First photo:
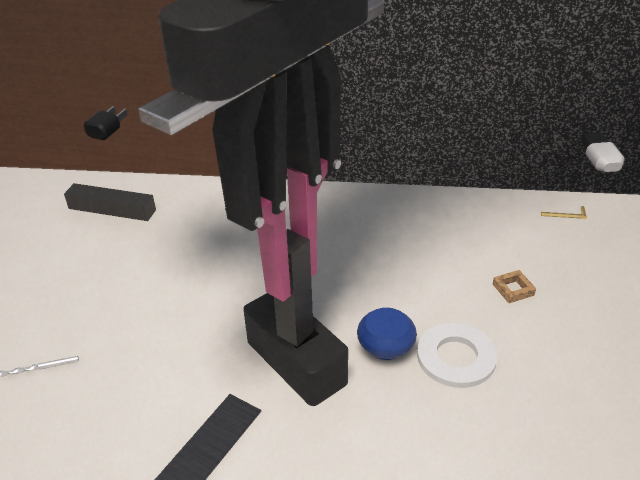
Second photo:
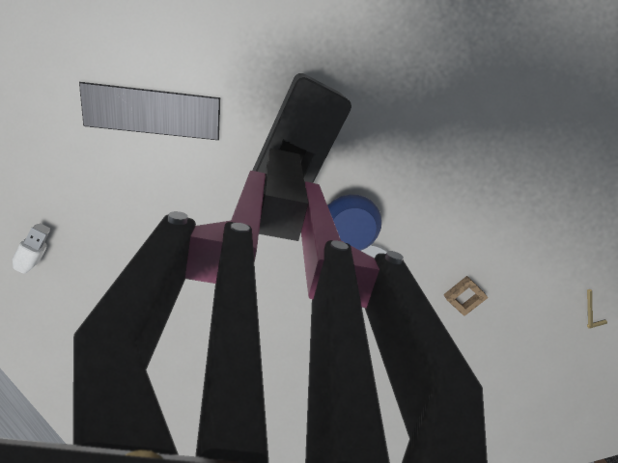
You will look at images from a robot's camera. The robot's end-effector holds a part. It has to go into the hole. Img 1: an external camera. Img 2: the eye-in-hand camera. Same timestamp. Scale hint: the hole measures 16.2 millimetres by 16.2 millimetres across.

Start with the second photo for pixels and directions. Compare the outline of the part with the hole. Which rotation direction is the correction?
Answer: Clockwise
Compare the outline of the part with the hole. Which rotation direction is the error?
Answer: Counterclockwise
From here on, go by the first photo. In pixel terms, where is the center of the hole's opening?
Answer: (299, 332)
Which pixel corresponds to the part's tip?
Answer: (295, 333)
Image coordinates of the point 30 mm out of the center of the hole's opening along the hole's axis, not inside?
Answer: (296, 293)
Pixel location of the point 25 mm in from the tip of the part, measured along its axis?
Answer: (293, 300)
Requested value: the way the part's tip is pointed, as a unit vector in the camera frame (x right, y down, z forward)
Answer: [0.02, 0.77, 0.64]
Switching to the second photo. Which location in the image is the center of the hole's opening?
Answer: (291, 162)
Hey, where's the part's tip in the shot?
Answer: (281, 165)
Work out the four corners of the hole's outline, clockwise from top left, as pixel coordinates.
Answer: (283, 140), (314, 154), (299, 183), (269, 170)
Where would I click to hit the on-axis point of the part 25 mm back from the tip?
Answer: (282, 181)
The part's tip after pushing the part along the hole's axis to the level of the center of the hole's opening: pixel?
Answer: (281, 163)
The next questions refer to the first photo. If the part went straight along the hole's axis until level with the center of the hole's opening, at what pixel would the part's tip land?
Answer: (295, 338)
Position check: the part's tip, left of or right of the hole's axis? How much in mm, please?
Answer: 2 mm left
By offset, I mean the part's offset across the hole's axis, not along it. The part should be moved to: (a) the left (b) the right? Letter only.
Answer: b
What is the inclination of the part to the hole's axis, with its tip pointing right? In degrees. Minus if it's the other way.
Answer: 0
